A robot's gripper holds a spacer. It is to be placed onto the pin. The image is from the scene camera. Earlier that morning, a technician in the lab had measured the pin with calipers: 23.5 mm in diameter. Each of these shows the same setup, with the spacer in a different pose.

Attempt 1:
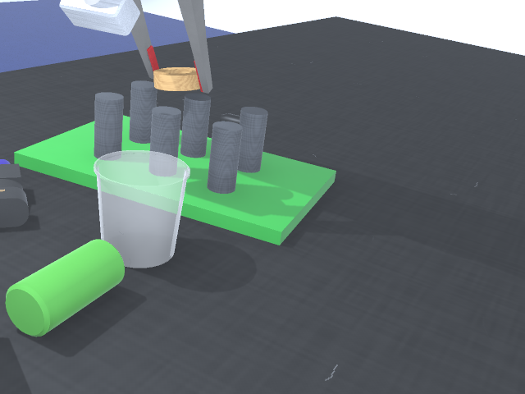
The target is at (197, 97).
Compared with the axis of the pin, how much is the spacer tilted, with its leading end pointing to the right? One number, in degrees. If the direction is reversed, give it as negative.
6
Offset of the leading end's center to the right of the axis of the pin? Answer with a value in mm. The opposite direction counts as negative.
-17
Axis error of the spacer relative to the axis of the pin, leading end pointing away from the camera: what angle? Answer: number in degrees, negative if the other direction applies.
-4
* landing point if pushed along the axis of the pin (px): (179, 91)

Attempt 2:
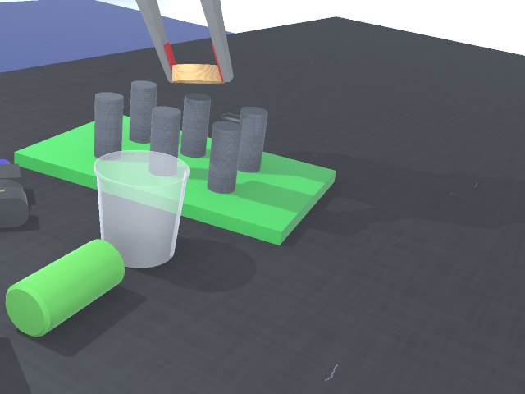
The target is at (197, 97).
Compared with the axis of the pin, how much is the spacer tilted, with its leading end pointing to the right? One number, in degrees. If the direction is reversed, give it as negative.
5
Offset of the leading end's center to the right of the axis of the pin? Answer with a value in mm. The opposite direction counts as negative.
0
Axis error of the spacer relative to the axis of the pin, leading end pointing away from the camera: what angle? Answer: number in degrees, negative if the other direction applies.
-18
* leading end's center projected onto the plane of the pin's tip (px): (197, 101)

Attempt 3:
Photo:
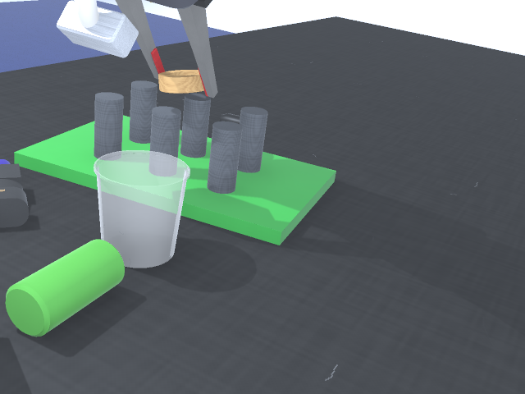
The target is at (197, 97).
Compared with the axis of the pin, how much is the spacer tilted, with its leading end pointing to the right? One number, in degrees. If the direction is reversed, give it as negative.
8
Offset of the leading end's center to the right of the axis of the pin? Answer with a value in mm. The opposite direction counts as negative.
-12
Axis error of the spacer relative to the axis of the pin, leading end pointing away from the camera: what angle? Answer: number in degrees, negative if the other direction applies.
-6
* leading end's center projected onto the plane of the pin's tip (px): (184, 95)
